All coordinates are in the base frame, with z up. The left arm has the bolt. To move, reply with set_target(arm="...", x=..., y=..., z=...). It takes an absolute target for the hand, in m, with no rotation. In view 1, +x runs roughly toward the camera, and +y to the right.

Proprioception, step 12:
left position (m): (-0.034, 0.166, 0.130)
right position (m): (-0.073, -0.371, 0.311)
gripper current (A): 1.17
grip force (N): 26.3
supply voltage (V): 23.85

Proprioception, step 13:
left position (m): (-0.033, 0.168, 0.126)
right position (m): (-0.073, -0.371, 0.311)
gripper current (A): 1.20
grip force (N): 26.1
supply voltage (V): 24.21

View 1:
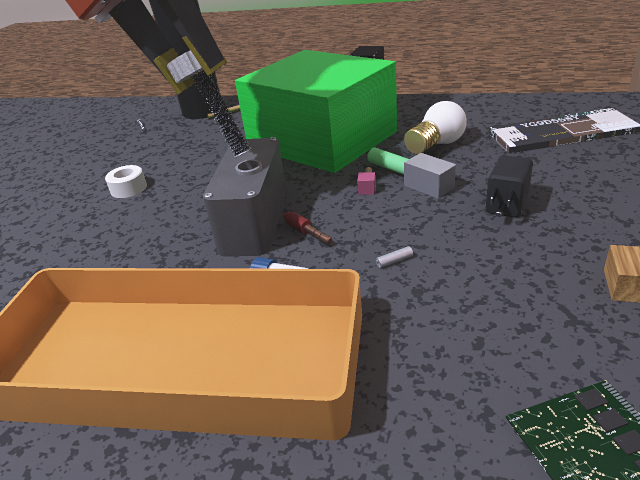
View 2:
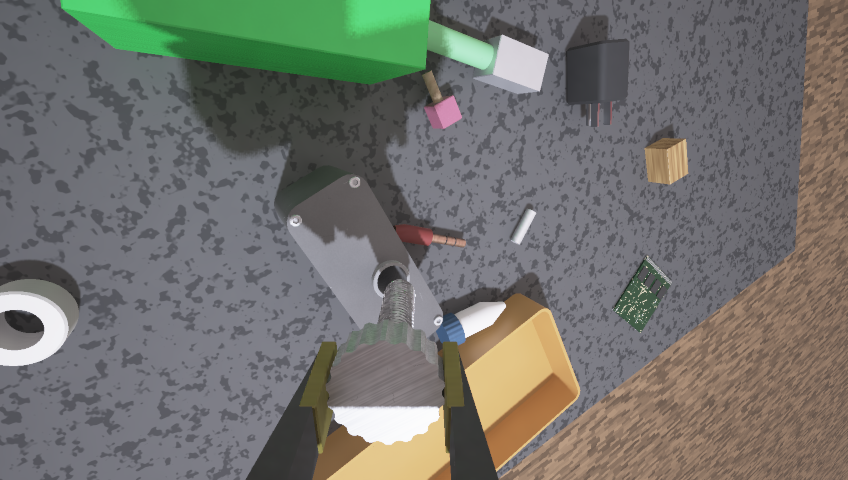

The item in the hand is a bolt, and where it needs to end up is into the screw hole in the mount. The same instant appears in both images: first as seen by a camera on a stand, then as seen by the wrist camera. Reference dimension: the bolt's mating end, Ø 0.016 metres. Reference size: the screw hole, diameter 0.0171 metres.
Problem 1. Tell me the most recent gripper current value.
1.20 A
